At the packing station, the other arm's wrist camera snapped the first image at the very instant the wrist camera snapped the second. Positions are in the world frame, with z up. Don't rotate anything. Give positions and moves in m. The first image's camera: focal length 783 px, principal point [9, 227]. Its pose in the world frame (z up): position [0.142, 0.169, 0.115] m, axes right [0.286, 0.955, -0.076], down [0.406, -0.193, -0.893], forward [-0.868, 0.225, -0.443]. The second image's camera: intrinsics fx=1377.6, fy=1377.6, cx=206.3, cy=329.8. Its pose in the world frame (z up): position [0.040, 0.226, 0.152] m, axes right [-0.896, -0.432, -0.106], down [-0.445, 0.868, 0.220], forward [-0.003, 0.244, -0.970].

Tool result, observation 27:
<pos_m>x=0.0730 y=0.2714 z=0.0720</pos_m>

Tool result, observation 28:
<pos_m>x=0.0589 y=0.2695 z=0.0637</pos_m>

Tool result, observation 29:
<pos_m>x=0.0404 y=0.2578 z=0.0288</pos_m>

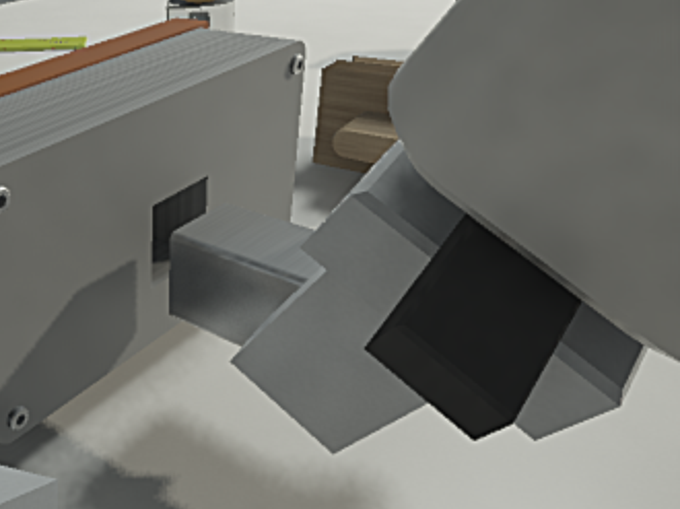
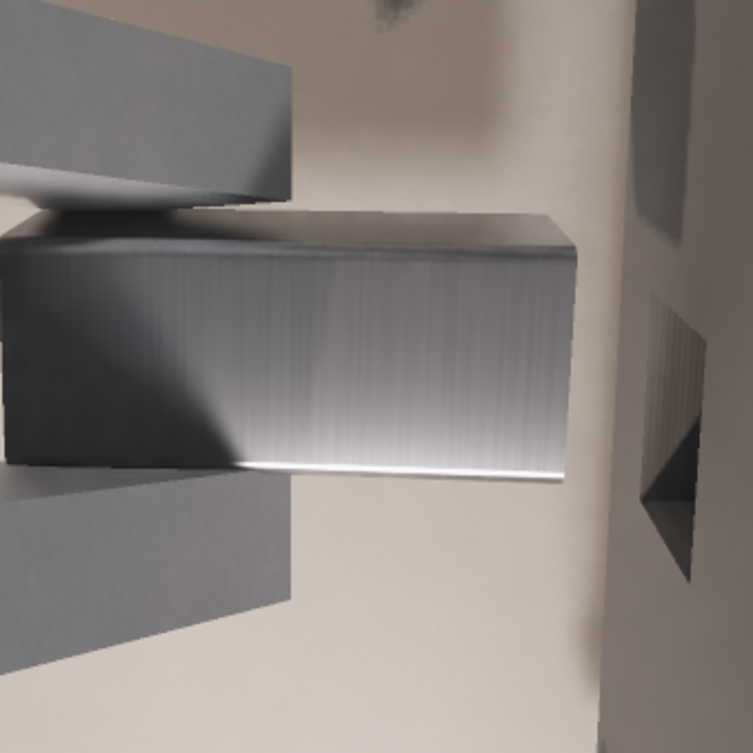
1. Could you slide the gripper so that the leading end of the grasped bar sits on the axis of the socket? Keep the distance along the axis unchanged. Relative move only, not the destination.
x=-0.0034 y=0.0068 z=0.0002
